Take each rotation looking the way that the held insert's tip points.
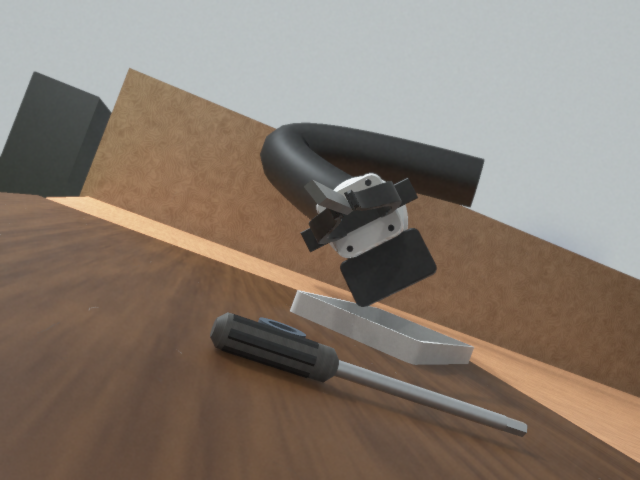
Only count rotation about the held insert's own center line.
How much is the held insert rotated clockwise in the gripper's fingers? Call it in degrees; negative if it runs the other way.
12.0
